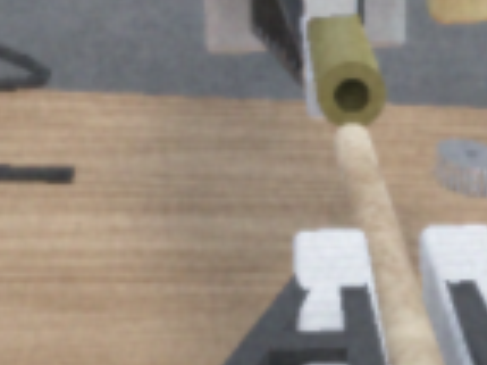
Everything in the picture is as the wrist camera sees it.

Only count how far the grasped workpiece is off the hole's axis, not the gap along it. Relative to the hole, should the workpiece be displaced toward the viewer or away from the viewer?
Toward the viewer

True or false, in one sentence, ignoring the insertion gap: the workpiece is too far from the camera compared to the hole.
True, it is too far from the camera.

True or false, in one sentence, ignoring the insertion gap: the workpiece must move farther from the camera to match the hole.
False, it must not move farther from the camera.

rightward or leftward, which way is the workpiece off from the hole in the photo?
leftward

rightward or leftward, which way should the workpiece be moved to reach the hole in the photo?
rightward

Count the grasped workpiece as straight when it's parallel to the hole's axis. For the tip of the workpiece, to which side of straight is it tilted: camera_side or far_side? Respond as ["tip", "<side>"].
["tip", "camera_side"]

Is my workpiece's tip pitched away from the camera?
No.

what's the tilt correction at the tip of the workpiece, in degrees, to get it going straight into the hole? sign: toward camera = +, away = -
-3°
